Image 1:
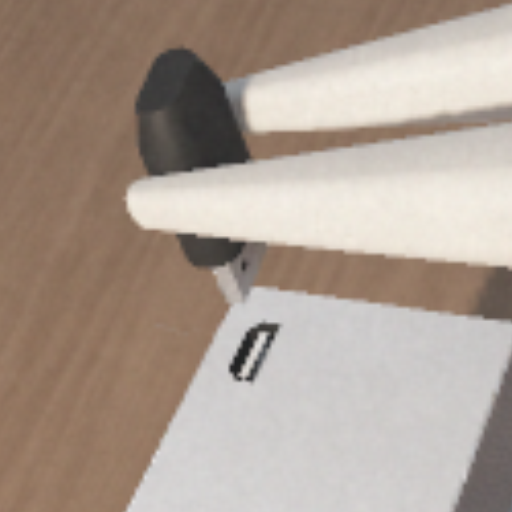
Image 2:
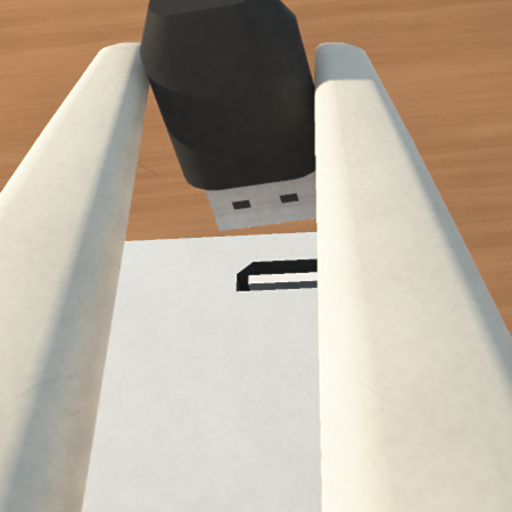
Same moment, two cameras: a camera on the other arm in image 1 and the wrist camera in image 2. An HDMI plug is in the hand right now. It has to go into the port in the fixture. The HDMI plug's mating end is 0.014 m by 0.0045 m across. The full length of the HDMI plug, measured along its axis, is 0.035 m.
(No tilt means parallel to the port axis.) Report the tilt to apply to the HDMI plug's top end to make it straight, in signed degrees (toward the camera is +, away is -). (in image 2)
+10.5°

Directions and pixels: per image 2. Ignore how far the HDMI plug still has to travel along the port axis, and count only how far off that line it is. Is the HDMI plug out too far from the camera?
No

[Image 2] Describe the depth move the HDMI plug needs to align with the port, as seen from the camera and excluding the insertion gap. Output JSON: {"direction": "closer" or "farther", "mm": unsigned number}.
{"direction": "farther", "mm": 0.9}

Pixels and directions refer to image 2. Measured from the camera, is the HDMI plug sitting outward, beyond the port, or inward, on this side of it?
Inward

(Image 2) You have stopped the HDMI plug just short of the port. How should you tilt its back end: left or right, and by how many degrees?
Right, 5.7°

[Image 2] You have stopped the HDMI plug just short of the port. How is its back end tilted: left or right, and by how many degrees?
Left, 5.7°

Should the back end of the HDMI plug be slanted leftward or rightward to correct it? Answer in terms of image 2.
It should be slanted rightward.
